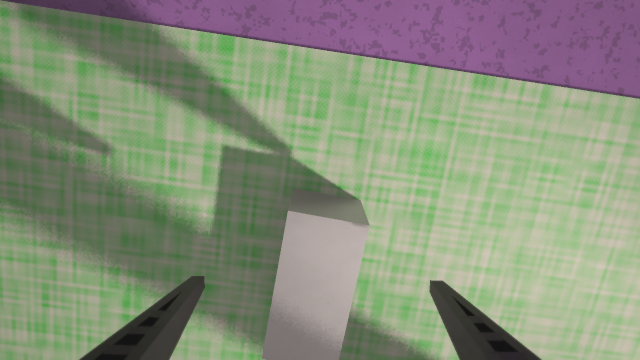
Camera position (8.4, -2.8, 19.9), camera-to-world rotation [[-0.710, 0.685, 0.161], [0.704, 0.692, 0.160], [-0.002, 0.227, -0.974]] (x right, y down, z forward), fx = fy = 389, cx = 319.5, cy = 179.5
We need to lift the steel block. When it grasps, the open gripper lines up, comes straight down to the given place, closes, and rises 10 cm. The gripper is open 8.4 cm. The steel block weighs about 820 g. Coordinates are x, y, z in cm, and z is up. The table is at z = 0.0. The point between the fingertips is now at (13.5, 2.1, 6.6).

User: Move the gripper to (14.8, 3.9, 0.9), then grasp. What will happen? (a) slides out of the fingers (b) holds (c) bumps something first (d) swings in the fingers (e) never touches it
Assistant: b

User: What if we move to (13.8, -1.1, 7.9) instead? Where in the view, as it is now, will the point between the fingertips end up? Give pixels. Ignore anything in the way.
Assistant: (240, 246)

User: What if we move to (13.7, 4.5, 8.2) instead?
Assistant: (362, 355)

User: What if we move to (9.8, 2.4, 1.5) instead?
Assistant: (375, 188)

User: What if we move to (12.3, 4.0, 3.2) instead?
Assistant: (365, 258)

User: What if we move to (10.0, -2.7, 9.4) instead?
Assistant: (281, 135)
